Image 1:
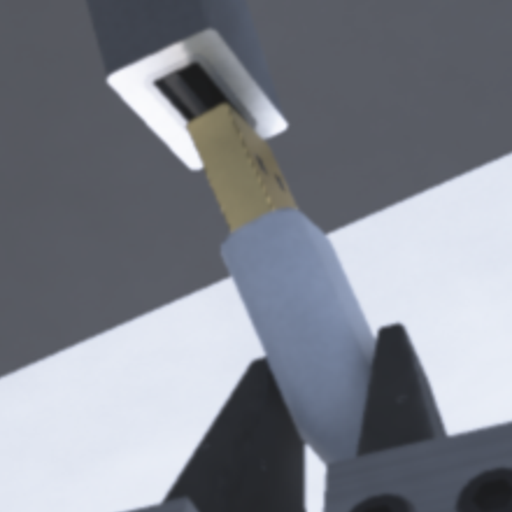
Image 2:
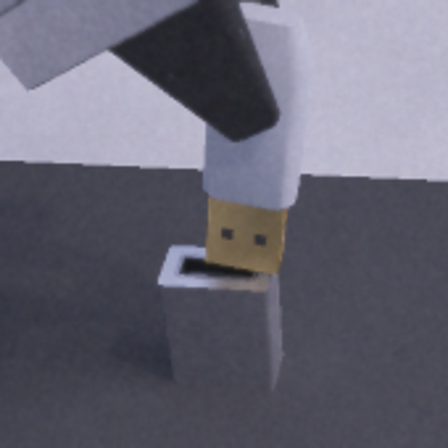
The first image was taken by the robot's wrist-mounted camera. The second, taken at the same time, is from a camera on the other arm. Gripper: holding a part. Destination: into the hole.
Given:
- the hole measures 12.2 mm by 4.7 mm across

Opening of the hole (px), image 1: x=202, y=104
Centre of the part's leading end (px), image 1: x=227, y=134
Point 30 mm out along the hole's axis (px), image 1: x=287, y=385
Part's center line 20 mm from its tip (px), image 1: x=308, y=315
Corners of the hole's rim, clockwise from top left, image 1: x=150, y=81, x=196, y=59, x=250, y=125, x=207, y=145
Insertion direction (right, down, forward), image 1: [-0.30, -0.89, 0.35]
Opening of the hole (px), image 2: x=217, y=267
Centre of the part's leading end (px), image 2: x=243, y=261
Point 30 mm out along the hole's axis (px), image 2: x=197, y=83
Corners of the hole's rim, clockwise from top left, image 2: x=184, y=257, x=256, y=261, x=251, y=278, x=178, y=274
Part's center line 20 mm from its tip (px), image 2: x=254, y=141
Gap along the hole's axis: 1.2 mm
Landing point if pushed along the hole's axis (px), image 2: x=243, y=268
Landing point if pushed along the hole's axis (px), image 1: x=224, y=124
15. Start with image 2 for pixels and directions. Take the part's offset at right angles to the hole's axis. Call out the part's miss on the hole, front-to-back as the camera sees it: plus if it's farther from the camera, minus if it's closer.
-0.7 mm
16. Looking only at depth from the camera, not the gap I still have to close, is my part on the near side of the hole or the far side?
It's on the near side.
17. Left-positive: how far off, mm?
-4.2 mm
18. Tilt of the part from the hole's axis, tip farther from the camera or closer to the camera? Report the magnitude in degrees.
2.1° closer
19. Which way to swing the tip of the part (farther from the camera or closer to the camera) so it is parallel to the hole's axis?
Farther
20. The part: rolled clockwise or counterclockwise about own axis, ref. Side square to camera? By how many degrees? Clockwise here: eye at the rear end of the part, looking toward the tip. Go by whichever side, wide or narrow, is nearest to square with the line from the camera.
6.8° clockwise
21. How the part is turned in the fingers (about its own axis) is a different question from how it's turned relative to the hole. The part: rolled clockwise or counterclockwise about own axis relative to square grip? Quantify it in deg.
1.6° clockwise
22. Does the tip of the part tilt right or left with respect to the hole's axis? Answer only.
Left
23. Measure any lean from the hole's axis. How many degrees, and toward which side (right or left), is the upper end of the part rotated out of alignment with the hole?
9.5° to the right
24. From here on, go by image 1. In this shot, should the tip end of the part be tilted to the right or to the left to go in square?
It should be tilted to the right.
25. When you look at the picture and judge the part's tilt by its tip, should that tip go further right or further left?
The tip should go further right.
